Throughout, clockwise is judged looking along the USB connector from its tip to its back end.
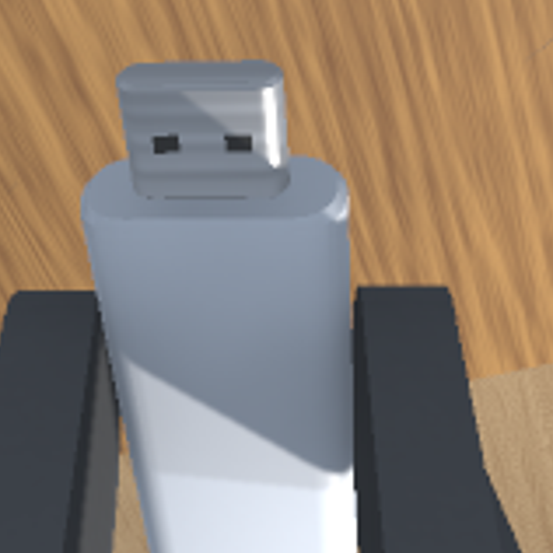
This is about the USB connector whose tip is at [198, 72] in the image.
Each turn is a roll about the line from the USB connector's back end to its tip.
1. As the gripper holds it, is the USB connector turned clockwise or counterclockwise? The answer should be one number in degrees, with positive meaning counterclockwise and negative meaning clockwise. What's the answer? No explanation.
-4
